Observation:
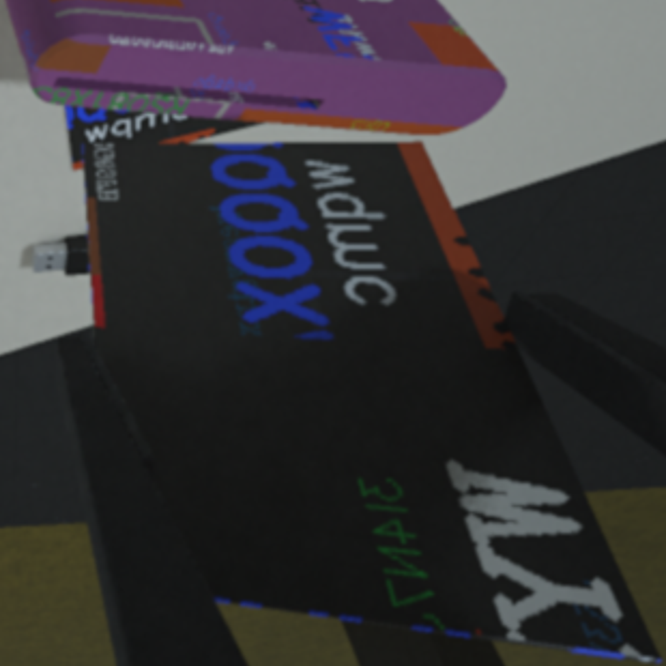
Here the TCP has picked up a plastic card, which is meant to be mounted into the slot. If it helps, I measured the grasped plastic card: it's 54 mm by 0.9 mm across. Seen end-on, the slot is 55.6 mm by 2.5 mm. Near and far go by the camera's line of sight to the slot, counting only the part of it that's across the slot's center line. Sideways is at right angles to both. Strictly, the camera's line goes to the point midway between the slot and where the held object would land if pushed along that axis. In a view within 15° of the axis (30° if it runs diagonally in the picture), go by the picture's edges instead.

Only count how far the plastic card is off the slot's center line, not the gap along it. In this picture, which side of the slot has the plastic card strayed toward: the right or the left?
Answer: It has strayed toward the right.
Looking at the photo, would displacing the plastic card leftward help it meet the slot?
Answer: Yes
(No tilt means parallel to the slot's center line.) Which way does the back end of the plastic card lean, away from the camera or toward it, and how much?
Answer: Toward the camera, 8 degrees.
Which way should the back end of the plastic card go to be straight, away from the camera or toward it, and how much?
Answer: Away from the camera, 8 degrees.
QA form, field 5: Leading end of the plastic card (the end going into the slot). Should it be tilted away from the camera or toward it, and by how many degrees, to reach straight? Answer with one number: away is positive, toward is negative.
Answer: -8°
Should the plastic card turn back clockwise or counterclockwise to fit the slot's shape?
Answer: clockwise
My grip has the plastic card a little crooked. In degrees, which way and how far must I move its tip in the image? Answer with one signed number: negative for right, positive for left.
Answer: 7°
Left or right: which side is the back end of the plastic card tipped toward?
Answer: Left
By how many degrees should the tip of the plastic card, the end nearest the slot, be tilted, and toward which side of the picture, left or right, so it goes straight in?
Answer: 7° to the left
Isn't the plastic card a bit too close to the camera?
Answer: Yes
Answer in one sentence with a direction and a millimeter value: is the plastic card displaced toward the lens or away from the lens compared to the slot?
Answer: It is displaced 4 mm toward the lens.
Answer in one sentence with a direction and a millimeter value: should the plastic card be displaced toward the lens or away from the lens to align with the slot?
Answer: It should be displaced 4 mm away from the lens.
